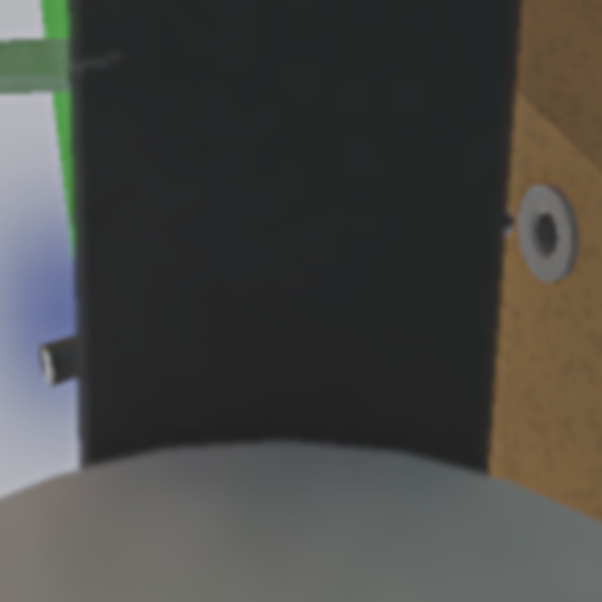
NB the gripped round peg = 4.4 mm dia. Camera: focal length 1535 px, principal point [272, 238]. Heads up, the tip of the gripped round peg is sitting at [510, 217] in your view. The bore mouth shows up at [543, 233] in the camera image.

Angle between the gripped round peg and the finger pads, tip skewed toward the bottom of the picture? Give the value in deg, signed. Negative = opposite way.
-8

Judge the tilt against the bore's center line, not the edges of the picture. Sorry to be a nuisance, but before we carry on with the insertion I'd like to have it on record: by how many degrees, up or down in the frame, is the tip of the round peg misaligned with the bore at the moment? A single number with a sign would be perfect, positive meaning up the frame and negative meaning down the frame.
+9°

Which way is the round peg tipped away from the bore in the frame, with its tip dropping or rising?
rising

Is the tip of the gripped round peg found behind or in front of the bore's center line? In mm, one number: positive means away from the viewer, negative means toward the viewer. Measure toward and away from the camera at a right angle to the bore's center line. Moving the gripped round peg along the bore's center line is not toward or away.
-1
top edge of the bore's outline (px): [541, 212]
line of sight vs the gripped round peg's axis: 58°
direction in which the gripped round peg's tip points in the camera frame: [0.88, -0.27, 0.40]
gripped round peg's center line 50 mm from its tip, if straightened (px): [93, 266]
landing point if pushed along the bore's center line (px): [545, 213]
